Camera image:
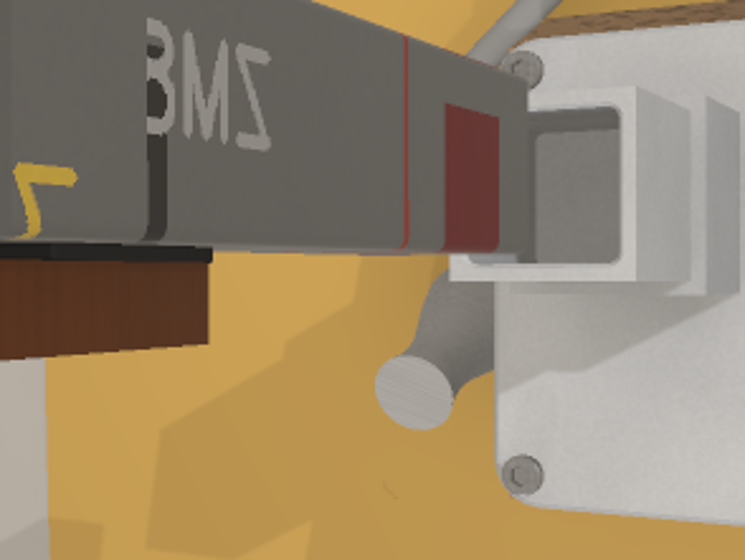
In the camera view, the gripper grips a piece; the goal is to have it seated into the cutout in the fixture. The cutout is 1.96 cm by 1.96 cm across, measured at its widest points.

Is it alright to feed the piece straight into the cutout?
Yes. It's lined up and straight, so push it straight in.
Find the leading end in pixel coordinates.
(443, 168)
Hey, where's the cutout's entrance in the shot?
(539, 187)
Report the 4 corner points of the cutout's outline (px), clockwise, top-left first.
(465, 114), (618, 105), (618, 263), (465, 264)
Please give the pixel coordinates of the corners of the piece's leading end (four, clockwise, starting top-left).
(363, 88), (528, 75), (528, 254), (364, 255)
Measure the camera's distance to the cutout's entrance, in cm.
18.6 cm
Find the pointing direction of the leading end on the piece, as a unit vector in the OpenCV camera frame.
[0.54, 0.00, 0.84]
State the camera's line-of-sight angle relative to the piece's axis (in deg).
22
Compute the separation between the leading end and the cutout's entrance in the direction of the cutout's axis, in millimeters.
33
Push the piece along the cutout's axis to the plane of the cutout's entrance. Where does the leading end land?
(537, 185)
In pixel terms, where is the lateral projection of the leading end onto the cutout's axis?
(445, 171)
